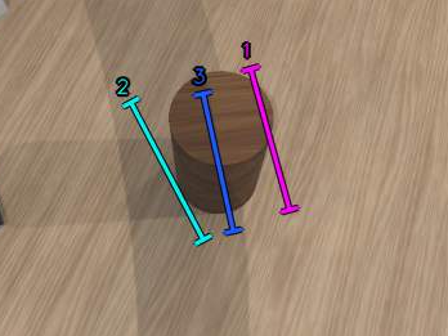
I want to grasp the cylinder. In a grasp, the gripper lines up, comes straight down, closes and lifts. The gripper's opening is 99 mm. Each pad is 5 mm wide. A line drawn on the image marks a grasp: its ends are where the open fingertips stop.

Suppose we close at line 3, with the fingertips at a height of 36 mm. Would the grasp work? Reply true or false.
true
